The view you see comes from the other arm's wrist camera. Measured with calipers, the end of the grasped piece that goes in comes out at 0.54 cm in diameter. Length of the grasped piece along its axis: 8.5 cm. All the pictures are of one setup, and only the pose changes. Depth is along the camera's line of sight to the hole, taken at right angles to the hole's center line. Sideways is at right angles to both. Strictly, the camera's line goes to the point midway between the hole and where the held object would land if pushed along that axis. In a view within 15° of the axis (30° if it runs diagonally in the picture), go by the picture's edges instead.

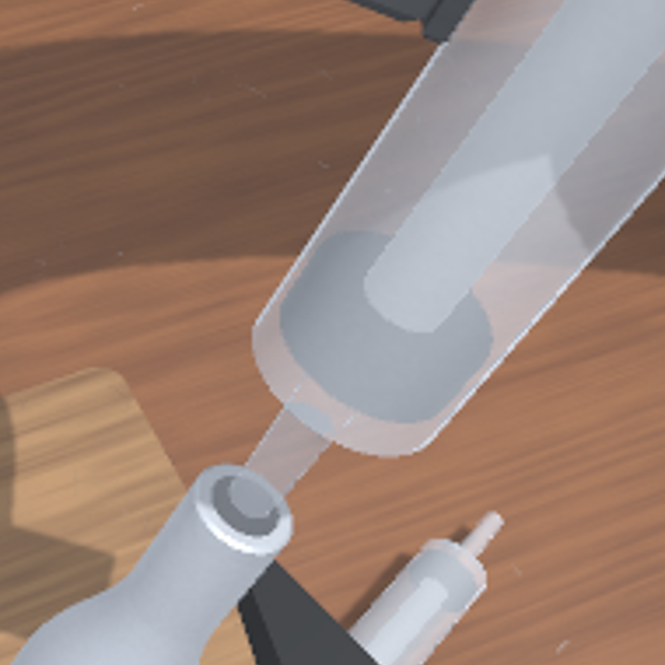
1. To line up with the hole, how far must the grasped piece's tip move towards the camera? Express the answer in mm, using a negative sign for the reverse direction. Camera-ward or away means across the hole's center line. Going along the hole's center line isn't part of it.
0.0
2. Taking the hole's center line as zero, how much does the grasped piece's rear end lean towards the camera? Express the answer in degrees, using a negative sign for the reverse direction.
0
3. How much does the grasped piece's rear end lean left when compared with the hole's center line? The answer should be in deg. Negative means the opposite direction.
0
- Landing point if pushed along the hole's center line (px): x=245, y=505

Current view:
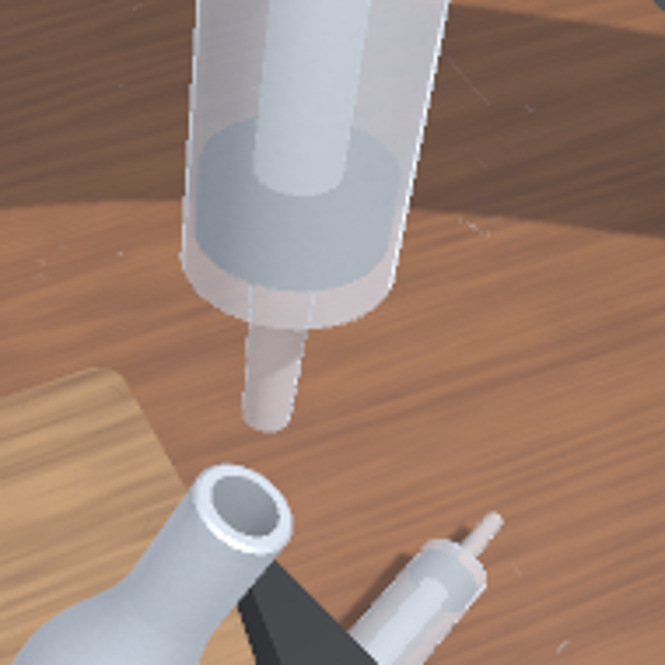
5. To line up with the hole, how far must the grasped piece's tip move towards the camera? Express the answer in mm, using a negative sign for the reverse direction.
2.8
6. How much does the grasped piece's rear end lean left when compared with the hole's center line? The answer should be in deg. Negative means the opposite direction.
19
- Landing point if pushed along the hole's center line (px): x=228, y=467

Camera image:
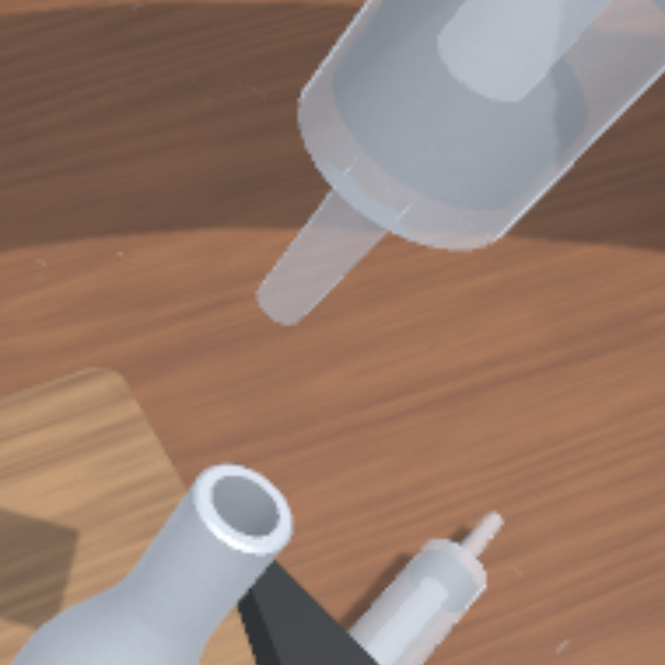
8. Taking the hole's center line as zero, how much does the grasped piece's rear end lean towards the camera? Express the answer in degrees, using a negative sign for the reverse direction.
5
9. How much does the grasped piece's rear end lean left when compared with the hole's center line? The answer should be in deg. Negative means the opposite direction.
-5
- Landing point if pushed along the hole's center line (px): x=165, y=472

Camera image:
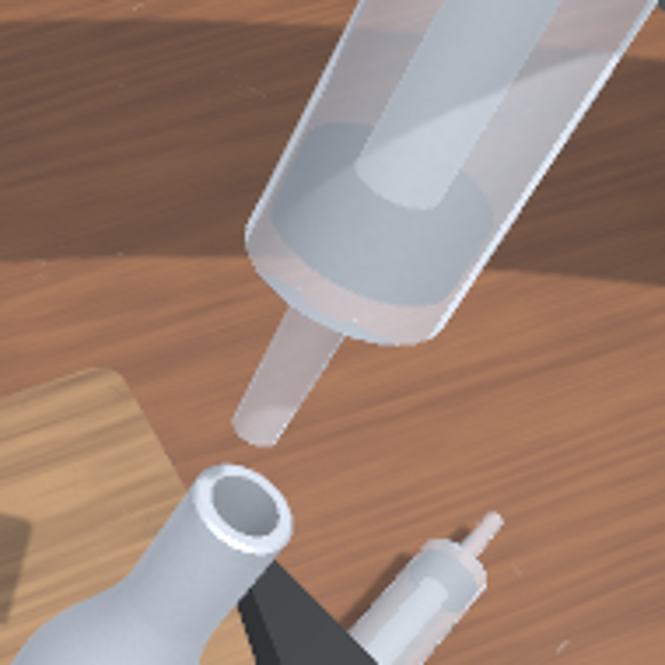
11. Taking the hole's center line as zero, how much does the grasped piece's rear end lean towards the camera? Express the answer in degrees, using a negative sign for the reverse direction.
-3
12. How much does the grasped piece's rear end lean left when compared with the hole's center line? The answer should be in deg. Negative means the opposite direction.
5
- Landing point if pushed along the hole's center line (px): x=210, y=490

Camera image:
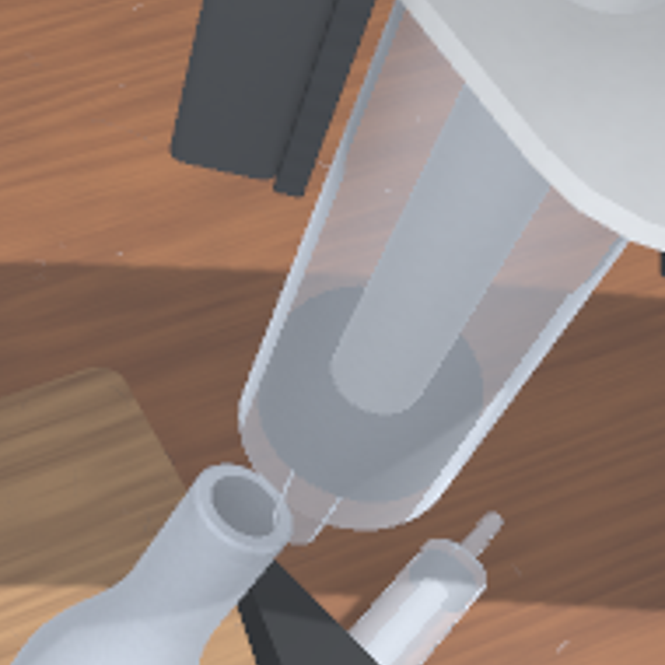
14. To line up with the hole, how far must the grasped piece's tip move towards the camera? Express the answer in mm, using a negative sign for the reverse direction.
-0.1
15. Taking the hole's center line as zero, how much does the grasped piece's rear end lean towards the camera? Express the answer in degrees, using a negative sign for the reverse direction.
19
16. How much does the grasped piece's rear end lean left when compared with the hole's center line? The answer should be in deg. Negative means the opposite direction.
5
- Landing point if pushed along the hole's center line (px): x=284, y=537
